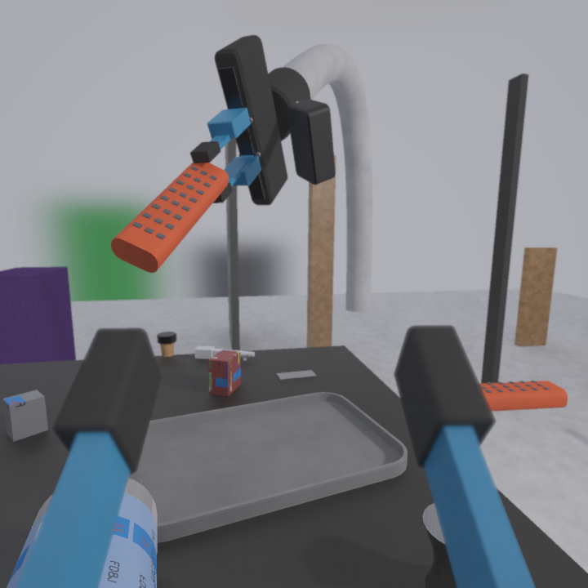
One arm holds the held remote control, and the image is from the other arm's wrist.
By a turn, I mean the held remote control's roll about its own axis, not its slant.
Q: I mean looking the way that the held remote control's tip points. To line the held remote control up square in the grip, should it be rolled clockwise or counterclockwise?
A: Clockwise

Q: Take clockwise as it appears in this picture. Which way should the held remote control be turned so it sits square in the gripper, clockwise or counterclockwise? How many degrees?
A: 30 degrees counterclockwise

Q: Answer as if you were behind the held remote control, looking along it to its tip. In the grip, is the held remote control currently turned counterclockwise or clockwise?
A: Counterclockwise

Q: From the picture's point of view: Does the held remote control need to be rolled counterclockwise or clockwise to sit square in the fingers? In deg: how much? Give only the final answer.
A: 30 degrees counterclockwise
